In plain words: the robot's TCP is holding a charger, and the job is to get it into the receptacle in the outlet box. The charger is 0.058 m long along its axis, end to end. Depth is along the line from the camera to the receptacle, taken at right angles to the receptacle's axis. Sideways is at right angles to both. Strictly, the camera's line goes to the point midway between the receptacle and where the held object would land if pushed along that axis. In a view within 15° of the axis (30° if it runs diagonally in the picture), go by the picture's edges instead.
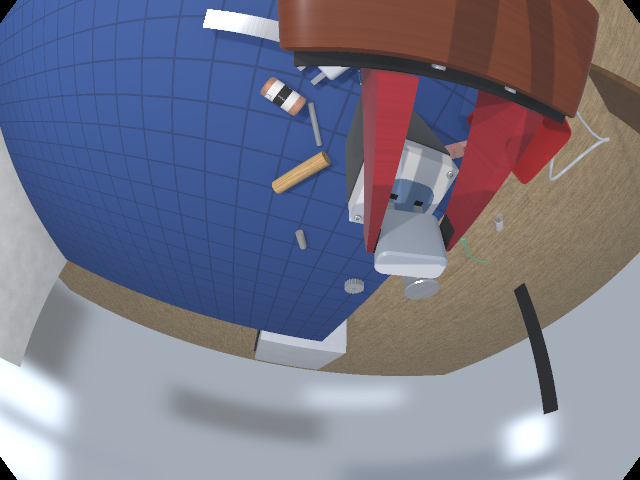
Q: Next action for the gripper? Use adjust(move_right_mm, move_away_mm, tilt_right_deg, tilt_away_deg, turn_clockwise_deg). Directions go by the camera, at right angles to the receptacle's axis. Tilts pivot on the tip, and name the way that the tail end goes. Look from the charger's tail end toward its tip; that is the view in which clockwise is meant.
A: adjust(3.3, -2.1, 4, 3, 12)
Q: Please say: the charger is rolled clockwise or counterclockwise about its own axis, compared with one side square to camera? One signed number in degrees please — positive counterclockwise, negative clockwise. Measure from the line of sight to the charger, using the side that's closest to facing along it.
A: -21
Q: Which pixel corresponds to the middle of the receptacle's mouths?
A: (406, 200)
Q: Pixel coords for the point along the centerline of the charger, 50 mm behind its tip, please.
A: (410, 257)
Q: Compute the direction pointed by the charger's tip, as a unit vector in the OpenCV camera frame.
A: [0.15, -0.72, 0.67]
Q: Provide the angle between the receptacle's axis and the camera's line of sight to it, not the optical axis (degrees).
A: 40°
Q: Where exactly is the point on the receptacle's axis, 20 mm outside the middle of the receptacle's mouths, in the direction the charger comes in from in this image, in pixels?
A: (411, 217)
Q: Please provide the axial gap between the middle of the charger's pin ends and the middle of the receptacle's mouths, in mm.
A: 2.8 mm
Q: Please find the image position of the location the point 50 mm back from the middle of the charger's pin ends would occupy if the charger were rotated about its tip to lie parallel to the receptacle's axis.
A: (417, 258)
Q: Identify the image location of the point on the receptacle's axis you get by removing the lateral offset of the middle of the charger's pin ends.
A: (406, 202)
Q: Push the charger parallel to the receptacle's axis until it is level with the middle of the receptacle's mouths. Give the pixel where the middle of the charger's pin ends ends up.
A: (402, 203)
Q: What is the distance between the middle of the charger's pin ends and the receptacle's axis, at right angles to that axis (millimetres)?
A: 3.9 mm
